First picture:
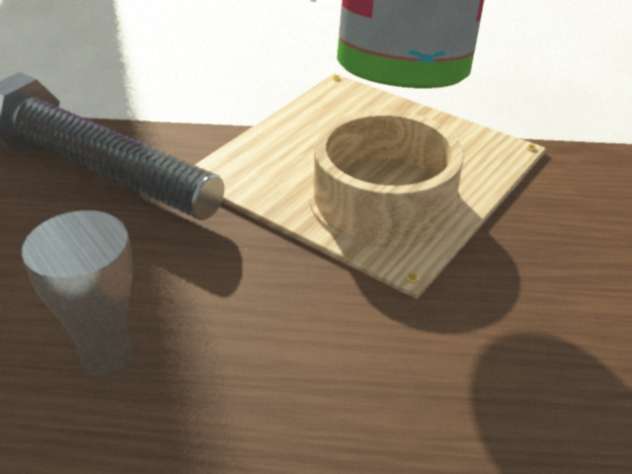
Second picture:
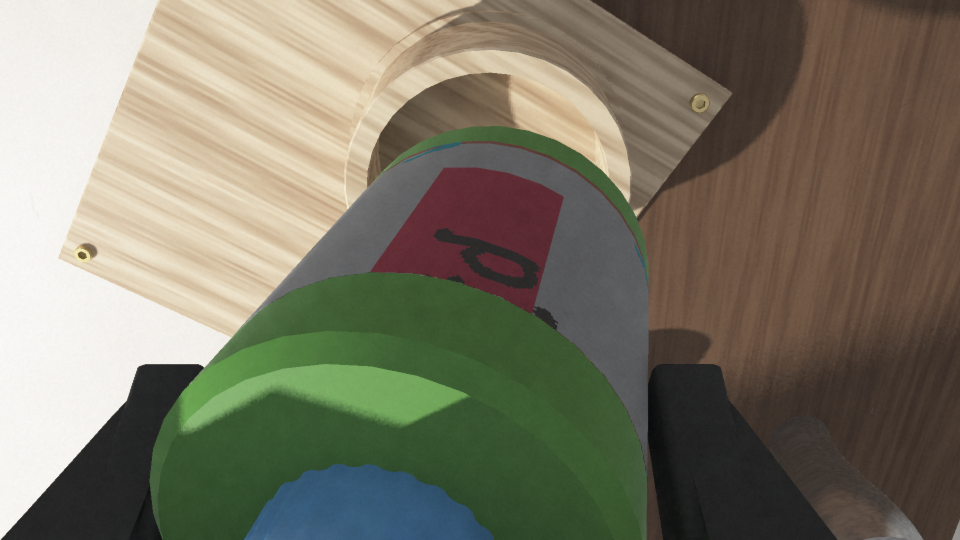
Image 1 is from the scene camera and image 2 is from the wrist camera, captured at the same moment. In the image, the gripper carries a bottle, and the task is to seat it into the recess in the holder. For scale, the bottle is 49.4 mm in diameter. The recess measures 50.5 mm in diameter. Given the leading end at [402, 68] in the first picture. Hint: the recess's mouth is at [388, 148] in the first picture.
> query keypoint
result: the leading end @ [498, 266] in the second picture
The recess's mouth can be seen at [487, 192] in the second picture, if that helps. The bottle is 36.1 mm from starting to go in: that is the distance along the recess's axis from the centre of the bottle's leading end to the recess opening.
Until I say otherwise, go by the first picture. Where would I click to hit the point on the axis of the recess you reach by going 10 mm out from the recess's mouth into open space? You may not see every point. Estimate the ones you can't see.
[390, 127]
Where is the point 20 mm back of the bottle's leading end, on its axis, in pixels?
[410, 13]
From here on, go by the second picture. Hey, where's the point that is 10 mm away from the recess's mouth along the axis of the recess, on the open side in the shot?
[488, 213]
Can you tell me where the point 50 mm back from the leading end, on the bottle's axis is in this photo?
[422, 459]
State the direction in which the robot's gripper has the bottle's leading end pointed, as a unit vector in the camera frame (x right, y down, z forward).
[0.19, -0.44, 0.88]
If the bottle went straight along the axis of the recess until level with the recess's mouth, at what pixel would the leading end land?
[494, 182]
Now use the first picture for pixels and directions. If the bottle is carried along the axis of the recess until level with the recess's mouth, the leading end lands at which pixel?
[394, 150]
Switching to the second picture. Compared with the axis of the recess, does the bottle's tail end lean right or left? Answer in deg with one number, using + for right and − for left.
-11
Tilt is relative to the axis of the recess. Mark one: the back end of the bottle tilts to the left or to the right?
left
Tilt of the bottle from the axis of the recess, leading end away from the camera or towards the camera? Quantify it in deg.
away, 3°
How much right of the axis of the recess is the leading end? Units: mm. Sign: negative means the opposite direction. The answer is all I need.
1.5
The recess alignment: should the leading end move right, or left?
left
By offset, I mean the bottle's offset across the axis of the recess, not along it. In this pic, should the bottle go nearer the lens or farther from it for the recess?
Farther
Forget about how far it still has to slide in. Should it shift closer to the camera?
No
